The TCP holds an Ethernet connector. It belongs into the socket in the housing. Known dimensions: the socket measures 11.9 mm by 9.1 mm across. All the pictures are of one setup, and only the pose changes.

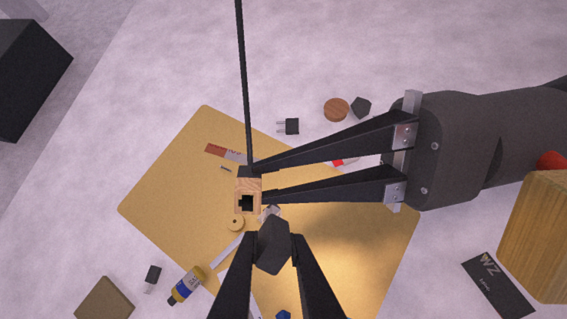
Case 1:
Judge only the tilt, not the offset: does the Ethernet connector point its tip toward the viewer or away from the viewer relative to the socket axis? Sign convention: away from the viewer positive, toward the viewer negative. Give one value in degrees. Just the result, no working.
6.7
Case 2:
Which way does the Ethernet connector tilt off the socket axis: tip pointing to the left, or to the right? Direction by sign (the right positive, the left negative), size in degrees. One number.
0.9
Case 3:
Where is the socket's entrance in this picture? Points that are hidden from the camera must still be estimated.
[247, 203]
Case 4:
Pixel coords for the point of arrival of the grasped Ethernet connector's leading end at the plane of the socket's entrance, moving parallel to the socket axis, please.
[271, 213]
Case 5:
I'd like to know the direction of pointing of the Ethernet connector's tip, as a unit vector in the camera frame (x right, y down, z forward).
[0.07, -0.29, 0.95]

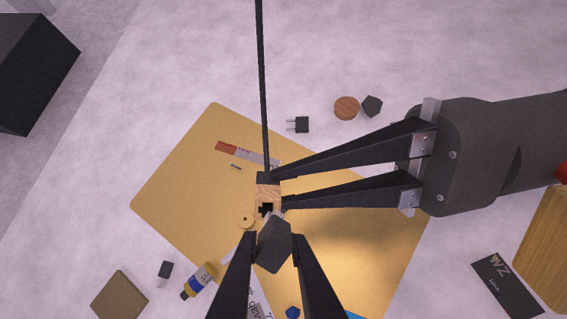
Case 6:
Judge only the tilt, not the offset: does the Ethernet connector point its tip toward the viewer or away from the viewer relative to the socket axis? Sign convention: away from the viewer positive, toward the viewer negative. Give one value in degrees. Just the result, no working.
15.0
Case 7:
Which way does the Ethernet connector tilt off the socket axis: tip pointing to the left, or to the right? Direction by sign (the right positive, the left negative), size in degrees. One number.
1.3
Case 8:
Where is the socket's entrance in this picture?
[267, 210]
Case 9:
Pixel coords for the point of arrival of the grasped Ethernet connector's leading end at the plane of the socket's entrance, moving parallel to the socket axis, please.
[274, 213]
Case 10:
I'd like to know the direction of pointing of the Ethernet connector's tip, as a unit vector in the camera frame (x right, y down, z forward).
[0.10, -0.18, 0.98]

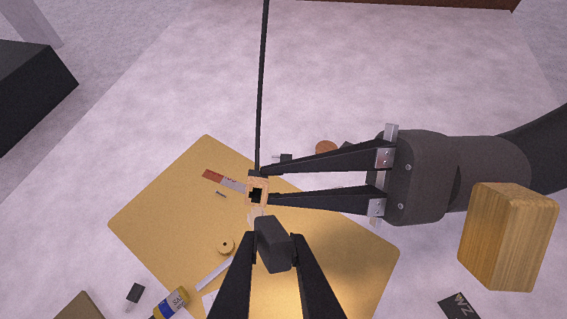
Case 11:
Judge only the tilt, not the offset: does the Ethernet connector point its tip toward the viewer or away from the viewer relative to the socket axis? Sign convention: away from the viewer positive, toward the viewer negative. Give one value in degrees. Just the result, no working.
-2.3
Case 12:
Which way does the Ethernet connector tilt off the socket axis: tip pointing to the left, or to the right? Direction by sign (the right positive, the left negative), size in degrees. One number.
-17.7
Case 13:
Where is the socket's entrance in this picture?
[256, 195]
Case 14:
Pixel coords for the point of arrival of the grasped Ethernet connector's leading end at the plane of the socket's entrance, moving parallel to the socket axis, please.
[256, 195]
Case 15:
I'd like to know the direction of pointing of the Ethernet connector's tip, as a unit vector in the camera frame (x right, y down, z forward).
[-0.27, -0.26, 0.93]

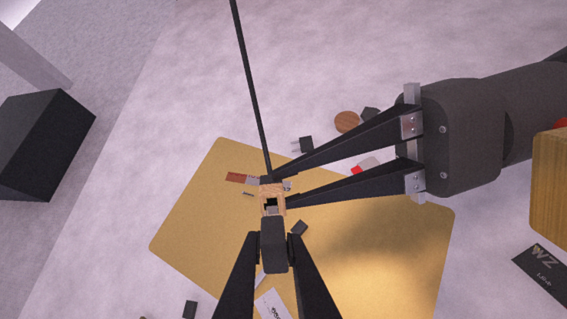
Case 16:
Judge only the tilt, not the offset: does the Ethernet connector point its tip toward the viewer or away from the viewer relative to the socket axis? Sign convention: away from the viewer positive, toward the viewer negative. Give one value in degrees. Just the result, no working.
0.0
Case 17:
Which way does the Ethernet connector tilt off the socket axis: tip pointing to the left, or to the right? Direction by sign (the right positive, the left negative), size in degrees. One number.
0.1
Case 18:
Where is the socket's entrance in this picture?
[272, 206]
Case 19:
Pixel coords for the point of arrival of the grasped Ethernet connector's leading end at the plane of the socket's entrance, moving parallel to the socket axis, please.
[272, 206]
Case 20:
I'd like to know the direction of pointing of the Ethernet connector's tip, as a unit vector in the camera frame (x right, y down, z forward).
[0.07, -0.29, 0.95]

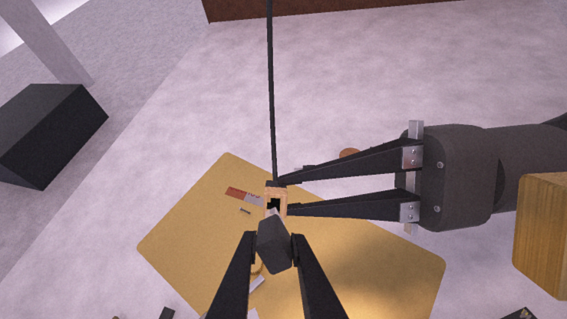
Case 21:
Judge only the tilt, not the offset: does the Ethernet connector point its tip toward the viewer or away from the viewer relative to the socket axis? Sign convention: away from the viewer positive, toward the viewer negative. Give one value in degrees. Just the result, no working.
-3.0
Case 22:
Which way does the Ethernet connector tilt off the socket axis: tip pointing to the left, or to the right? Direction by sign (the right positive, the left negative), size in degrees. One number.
0.0
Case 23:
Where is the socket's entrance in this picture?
[275, 206]
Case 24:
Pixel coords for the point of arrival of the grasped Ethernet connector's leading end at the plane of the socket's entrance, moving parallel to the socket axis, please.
[275, 204]
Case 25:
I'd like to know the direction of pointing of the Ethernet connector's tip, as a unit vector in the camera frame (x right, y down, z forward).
[0.11, -0.22, 0.97]

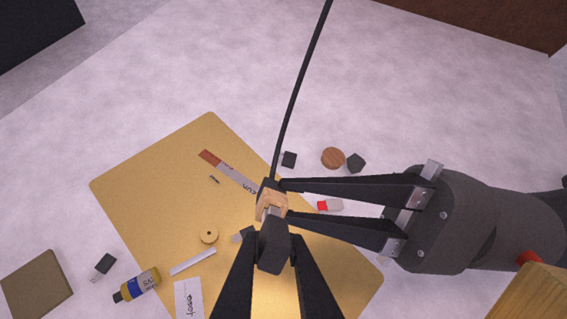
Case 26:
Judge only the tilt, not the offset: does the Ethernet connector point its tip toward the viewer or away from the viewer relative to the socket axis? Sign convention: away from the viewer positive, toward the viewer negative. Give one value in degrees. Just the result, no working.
-0.1
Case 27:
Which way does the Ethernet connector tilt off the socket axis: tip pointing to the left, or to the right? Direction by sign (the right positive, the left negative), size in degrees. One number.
-0.3
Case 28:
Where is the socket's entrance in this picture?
[271, 213]
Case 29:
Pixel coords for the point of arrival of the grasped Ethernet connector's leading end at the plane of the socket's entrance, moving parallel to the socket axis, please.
[271, 213]
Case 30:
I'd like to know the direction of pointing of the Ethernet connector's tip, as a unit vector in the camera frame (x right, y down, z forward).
[0.06, -0.29, 0.95]

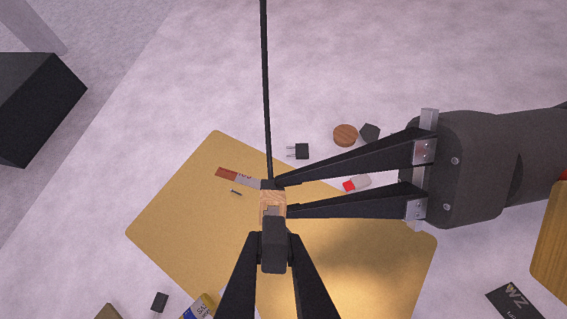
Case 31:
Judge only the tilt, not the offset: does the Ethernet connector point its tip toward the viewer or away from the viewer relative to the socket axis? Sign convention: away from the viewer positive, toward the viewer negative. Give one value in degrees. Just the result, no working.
0.0
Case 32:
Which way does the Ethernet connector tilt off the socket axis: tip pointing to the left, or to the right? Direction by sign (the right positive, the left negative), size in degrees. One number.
0.0
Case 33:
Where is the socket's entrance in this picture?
[272, 214]
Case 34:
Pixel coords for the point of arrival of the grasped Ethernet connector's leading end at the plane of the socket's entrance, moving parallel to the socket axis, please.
[272, 214]
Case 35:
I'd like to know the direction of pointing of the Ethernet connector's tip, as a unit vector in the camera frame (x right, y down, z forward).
[0.07, -0.29, 0.95]
